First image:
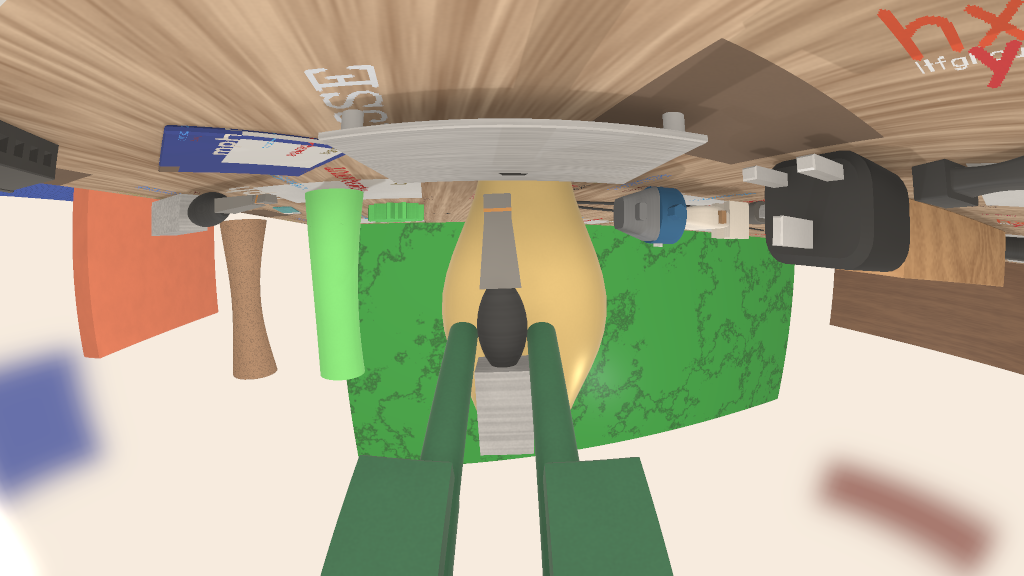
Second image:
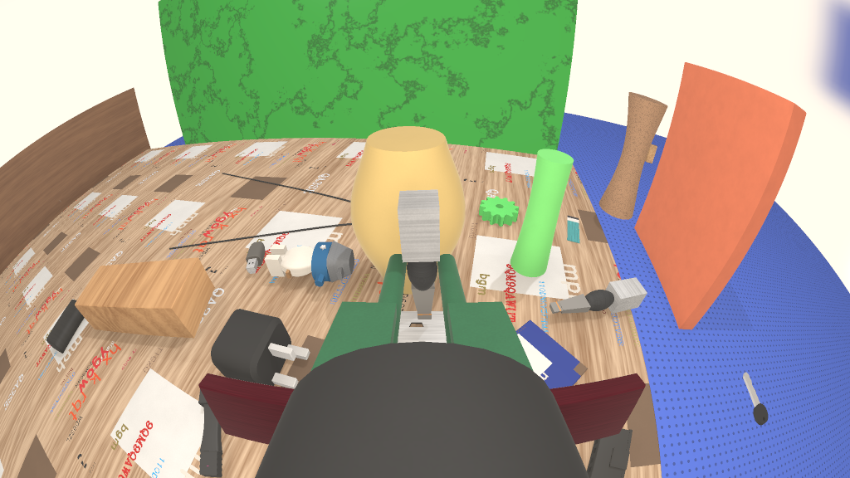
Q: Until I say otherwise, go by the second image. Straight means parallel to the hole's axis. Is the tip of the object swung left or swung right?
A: It's swung right.

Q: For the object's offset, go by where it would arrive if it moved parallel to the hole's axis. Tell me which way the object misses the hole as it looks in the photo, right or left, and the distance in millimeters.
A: Right, 5 millimeters
